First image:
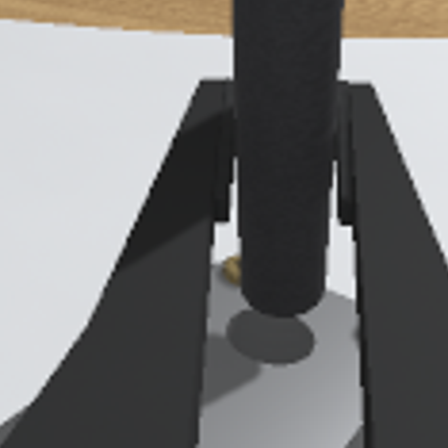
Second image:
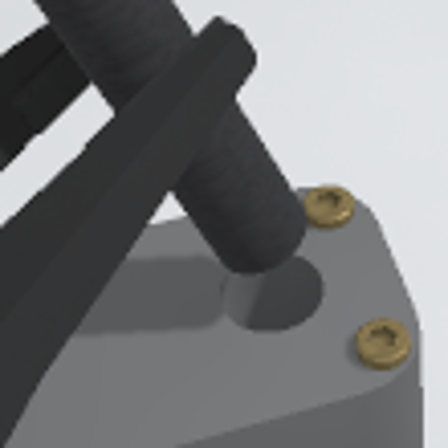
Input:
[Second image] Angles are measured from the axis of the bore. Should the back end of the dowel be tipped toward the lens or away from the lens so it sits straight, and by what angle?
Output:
Away from the lens, 2°
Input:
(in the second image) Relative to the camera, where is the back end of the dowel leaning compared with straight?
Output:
Toward the camera
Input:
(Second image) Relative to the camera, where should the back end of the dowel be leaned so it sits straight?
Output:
Away from the camera
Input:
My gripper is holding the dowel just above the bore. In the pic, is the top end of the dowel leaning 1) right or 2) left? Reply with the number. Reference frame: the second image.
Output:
2
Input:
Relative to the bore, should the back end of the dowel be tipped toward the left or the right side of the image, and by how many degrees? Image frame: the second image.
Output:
Toward the right side, 18 degrees
